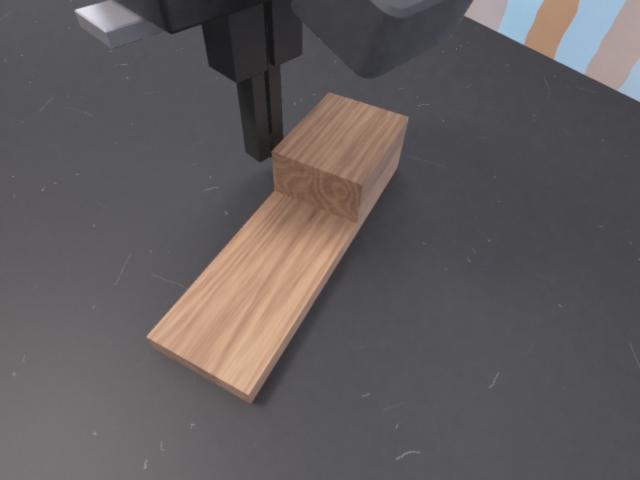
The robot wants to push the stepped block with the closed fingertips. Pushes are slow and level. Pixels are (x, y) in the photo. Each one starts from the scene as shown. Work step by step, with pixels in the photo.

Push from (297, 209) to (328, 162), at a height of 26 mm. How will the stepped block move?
Center of mass: (321, 191)
The line of the push goes through the center of mass.
That leaves almost no lever to turn it.
Answer: It slides along with almost no turn.

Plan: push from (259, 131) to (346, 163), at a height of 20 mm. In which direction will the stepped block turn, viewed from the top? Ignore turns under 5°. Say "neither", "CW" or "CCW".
Center of mass: (321, 191)
Looking along the push, its line passes 20 mm left of the center of mass.
Pushing on the left turns it clockwise.
Answer: CW
